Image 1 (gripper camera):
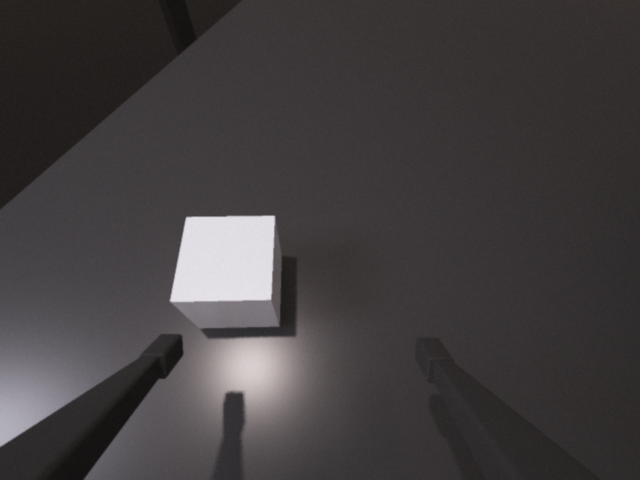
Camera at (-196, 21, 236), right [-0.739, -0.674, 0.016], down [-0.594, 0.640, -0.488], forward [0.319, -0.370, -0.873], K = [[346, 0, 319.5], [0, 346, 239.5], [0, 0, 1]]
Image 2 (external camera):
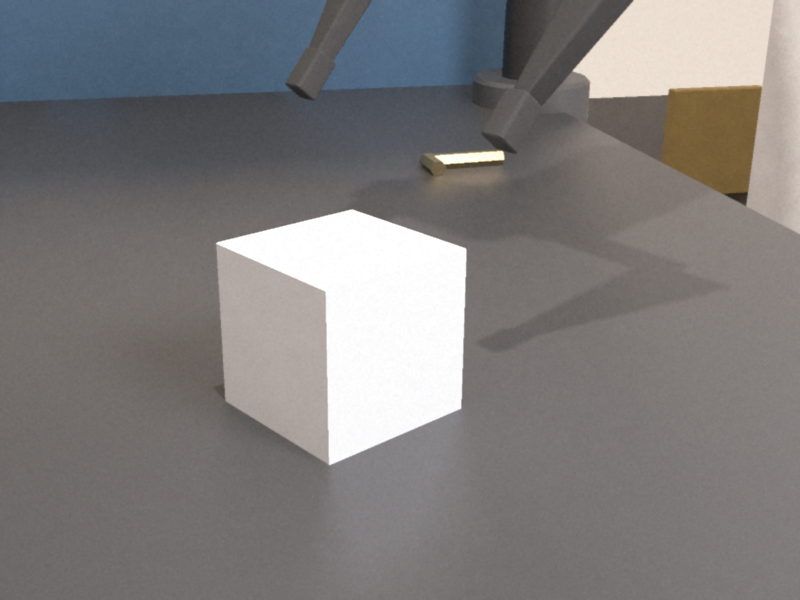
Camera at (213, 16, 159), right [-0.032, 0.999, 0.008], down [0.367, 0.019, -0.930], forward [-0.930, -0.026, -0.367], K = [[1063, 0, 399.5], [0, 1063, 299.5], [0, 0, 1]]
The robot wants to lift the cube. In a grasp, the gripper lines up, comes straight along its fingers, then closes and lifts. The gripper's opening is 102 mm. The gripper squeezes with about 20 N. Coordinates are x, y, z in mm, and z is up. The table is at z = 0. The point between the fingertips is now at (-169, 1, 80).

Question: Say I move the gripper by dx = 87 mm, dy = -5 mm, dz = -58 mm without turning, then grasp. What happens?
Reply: It's held firmly, and lifts cleanly.

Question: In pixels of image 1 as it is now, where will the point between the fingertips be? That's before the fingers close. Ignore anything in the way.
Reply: (214, 270)

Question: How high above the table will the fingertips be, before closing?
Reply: 23 mm

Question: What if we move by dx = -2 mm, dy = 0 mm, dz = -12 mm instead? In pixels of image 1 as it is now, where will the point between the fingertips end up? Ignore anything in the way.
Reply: (304, 356)

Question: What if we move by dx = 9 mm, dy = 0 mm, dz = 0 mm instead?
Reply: (285, 333)
